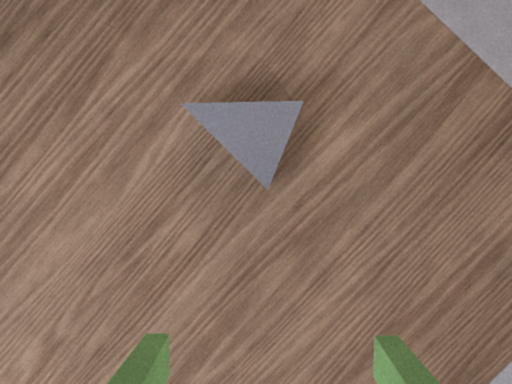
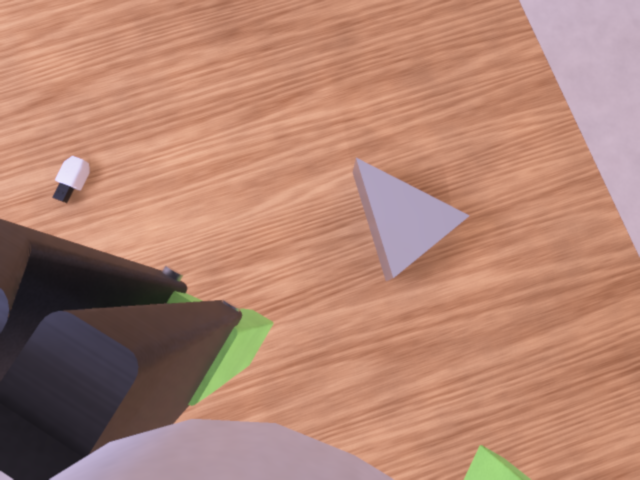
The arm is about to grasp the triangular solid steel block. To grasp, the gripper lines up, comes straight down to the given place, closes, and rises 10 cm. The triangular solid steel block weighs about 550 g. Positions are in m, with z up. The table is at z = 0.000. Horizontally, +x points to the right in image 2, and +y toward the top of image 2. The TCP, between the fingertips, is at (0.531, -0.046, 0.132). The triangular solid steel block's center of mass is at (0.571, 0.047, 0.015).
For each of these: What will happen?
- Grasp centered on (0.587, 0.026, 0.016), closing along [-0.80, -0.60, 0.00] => It's held firmly, and lifts cleanly.
